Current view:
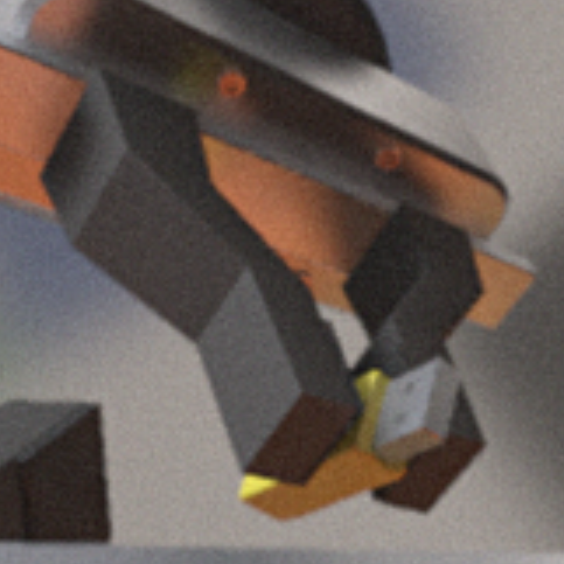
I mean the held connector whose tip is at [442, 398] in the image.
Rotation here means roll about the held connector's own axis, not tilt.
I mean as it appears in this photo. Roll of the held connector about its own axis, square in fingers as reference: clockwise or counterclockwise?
Clockwise
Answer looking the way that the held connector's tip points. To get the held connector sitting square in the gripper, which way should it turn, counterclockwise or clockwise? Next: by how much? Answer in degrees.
17 deg clockwise
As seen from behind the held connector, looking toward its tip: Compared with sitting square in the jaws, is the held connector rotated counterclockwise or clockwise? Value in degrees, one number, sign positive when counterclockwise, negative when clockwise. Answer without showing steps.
17
